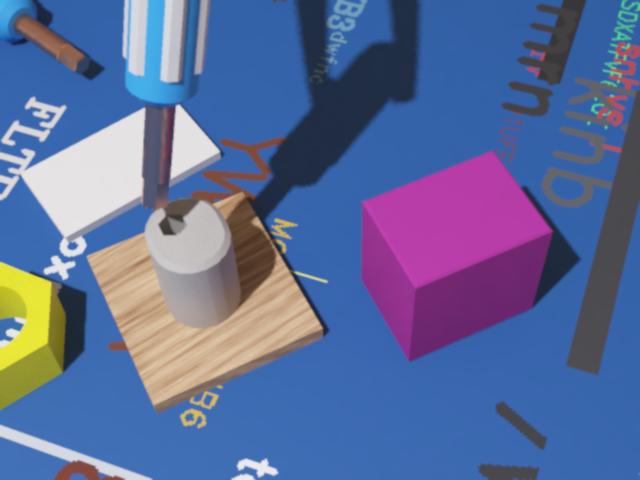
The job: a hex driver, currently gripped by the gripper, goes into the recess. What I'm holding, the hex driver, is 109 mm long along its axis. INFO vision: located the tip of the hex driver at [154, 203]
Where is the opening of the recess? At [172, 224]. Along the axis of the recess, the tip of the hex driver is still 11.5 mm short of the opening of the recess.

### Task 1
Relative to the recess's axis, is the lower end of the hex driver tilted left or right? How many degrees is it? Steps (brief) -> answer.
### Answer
Lower end at [154, 203]
50 mm back along its center line: [164, 52]
If it were straight, that would be at [122, 87]
The difference has a component of 49.5 px right
At about 3.82 px/mm, that's 49.5 / 3.82 = 13.0 mm
Its top leans asin(13.0 / 50) = 15° that way, so its lower end points left
So: 15° left
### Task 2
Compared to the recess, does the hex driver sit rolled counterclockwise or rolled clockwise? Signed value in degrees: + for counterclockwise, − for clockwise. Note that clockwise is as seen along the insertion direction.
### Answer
-16
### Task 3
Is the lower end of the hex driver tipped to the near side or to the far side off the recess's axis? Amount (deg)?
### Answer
15° to the near side
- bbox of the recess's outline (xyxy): [158, 214, 186, 235]
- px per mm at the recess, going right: 3.3
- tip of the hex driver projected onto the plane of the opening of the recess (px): [160, 225]
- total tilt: 21°
